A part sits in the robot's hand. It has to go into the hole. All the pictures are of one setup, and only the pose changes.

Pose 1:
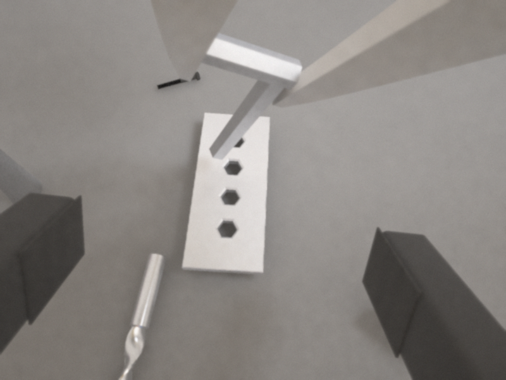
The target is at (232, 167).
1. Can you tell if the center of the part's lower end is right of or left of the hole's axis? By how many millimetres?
7 mm left

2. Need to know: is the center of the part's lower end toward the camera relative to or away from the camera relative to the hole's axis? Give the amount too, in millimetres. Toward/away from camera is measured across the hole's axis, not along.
0 mm
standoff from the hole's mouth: 16 mm

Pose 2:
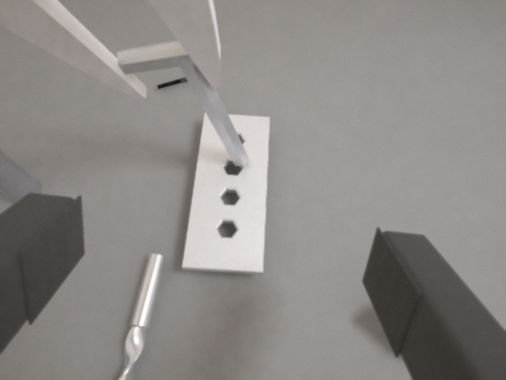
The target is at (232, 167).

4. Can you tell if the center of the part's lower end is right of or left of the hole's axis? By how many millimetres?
4 mm right

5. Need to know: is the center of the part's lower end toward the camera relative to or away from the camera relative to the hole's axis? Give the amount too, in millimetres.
4 mm away
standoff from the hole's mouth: 1 mm

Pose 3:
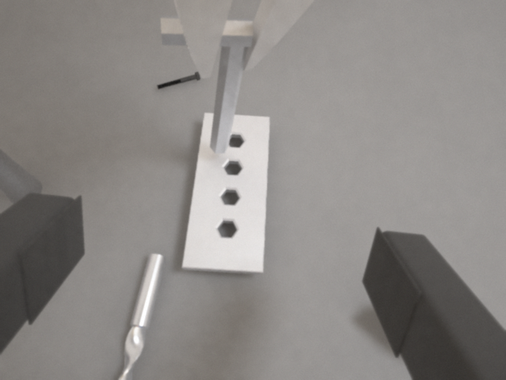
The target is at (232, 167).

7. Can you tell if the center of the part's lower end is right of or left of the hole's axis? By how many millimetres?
7 mm left

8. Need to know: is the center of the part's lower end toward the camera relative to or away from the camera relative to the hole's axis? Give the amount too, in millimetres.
7 mm away
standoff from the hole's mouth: 8 mm

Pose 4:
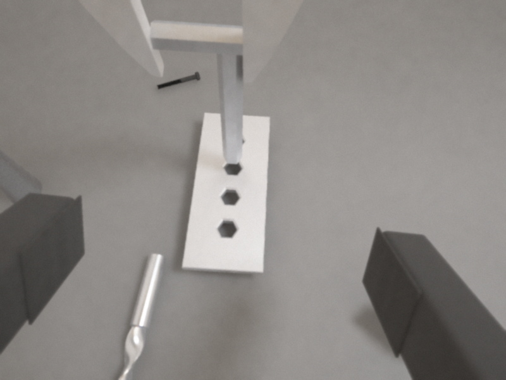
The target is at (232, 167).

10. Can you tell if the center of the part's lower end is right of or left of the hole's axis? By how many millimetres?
0 mm

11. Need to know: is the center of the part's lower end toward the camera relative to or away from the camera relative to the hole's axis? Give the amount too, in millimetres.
0 mm
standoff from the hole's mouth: 9 mm

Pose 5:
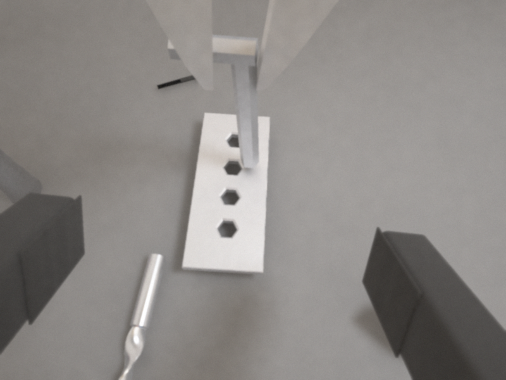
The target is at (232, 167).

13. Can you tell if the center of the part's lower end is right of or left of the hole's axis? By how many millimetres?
9 mm right

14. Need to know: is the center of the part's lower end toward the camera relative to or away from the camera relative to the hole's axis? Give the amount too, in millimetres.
1 mm away
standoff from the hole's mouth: 4 mm

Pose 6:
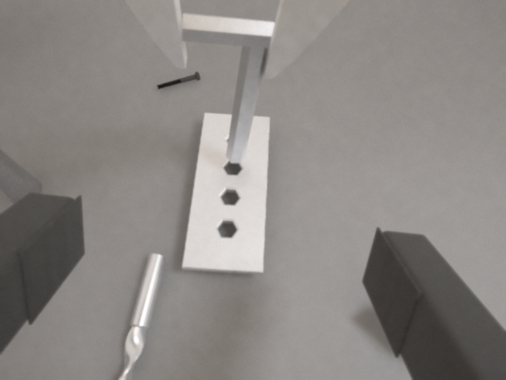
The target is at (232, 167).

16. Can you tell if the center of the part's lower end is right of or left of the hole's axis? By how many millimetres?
1 mm right

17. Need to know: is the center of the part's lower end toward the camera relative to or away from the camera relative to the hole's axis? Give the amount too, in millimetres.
1 mm away
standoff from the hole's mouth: 9 mm

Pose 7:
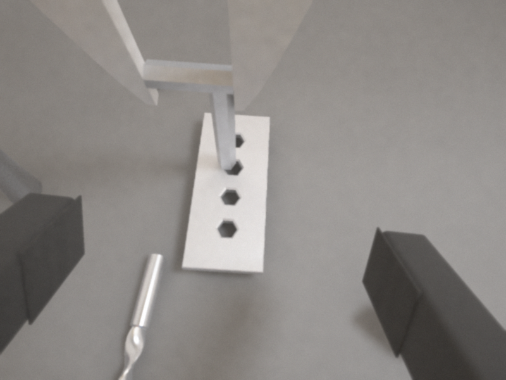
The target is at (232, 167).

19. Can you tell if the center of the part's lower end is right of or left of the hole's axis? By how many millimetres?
3 mm left

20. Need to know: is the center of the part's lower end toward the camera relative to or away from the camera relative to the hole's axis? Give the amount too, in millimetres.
2 mm away
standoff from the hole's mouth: 1 mm

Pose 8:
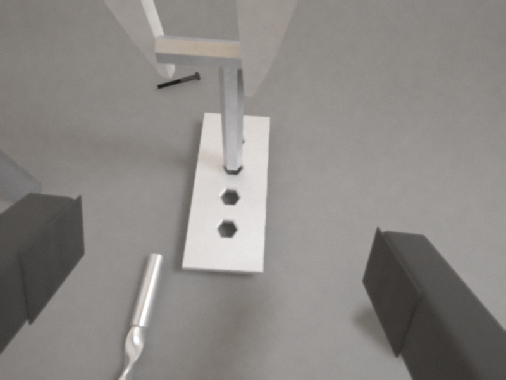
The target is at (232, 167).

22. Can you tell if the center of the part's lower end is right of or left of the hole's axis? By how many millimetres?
0 mm

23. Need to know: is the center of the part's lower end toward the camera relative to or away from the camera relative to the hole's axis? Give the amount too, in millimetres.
0 mm
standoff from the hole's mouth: 3 mm
